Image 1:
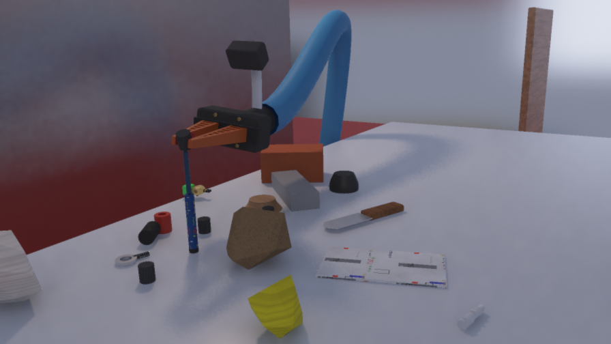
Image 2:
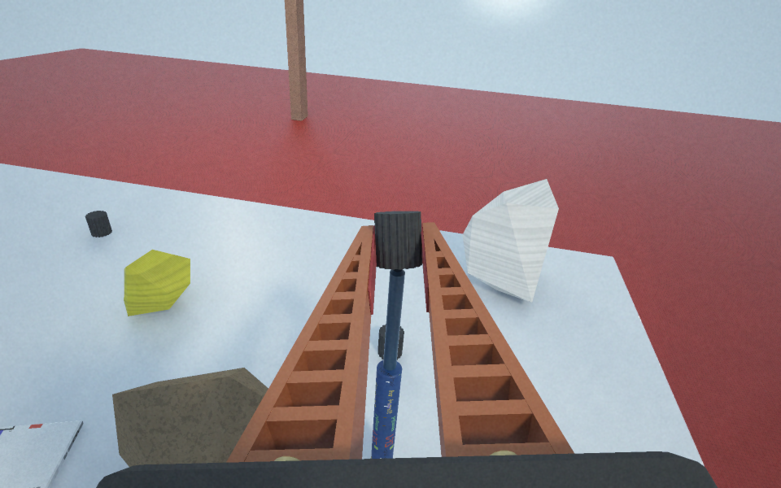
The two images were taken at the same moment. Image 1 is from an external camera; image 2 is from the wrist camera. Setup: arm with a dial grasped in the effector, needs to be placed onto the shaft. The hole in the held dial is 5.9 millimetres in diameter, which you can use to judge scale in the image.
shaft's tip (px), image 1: (185,150)
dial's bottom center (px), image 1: (186,146)
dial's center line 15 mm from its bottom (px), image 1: (183,135)
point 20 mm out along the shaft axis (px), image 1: (183,133)
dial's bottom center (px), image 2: (399,265)
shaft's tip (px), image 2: (397,269)
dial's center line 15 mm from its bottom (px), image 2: (397,222)
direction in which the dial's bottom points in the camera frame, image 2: [0.03, 0.99, 0.14]
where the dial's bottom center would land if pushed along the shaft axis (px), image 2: (398,274)
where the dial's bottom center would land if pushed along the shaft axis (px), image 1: (186,150)

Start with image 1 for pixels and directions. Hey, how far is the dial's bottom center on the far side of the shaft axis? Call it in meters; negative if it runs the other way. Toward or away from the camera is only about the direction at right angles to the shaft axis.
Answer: 0.0027

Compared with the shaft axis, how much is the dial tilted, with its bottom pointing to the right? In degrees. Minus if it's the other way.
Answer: 9

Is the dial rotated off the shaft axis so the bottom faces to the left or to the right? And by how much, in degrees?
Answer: right, 9°

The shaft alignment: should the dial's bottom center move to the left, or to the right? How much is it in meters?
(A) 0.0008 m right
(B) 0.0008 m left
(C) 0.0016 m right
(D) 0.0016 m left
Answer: D

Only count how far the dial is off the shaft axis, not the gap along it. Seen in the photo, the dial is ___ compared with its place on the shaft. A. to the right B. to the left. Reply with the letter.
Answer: A

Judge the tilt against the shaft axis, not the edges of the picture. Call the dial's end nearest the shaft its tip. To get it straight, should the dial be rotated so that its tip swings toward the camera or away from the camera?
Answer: Toward the camera

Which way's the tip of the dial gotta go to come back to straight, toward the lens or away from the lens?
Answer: Toward

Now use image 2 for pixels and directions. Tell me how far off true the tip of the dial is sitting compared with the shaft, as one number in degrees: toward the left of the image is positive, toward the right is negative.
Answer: -6°
